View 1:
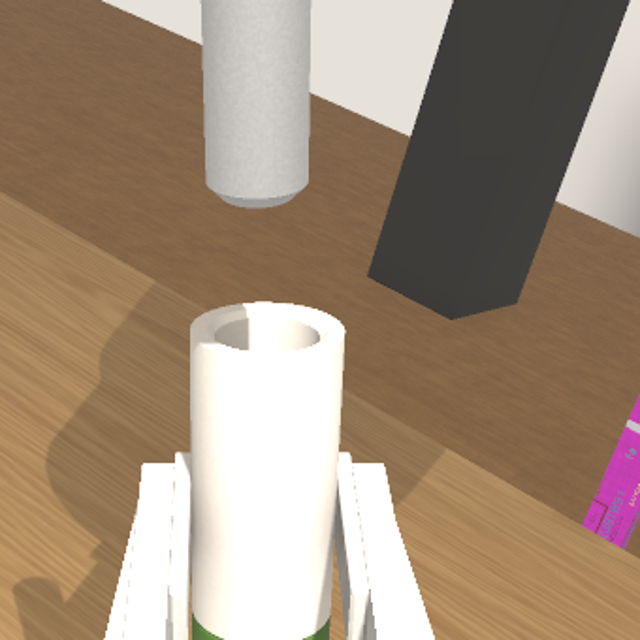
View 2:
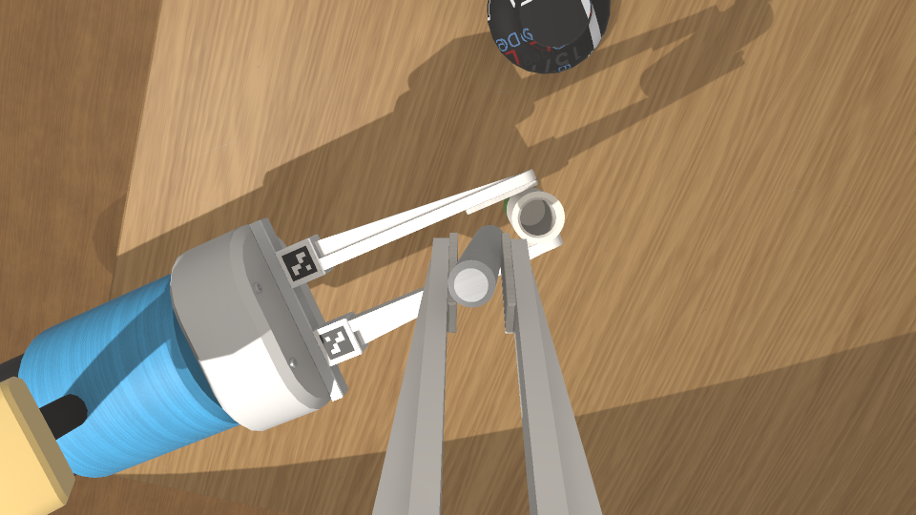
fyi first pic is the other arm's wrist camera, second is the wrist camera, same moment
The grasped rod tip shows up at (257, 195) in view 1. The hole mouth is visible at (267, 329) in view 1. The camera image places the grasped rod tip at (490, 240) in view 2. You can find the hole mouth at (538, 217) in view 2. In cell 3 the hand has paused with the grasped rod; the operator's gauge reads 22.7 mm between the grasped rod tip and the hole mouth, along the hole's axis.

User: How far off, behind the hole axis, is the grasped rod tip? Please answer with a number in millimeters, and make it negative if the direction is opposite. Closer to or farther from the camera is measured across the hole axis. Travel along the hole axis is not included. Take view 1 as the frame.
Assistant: -19.3

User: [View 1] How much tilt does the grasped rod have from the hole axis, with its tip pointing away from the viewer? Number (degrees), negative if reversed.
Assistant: +4

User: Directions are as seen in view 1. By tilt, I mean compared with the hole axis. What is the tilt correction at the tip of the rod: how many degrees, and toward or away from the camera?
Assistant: 4° toward the camera
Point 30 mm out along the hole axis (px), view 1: (272, 86)
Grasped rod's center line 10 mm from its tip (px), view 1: (256, 100)
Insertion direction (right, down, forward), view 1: [-0.01, 0.87, 0.48]
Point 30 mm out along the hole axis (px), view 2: (546, 225)
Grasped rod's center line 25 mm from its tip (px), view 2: (485, 250)
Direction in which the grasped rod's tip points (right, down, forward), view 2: [0.10, -0.15, 0.98]
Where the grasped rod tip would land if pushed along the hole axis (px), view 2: (488, 233)
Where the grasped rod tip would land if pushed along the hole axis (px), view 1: (253, 391)
